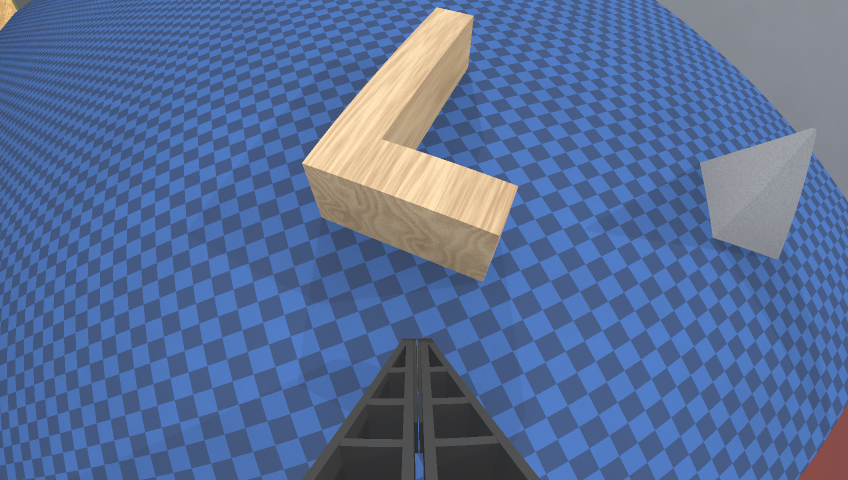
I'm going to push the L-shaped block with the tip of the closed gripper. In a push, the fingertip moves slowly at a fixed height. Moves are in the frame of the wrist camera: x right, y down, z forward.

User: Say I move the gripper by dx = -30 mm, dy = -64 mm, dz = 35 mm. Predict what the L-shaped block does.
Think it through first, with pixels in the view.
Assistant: The push goes from (417, 353) to (340, 161).
In the view, it goes mostly up.
The center of mass is at (412, 127). Projected to the push's height, it's at (412, 140).
The push's line passes left of the center of mass.
Pushing up, left of the center of mass, turns it clockwise.
Answer: It slides, and turns clockwise by about 15° (seen from above).

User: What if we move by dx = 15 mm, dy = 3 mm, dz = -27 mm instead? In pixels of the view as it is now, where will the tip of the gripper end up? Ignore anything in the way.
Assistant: (480, 399)
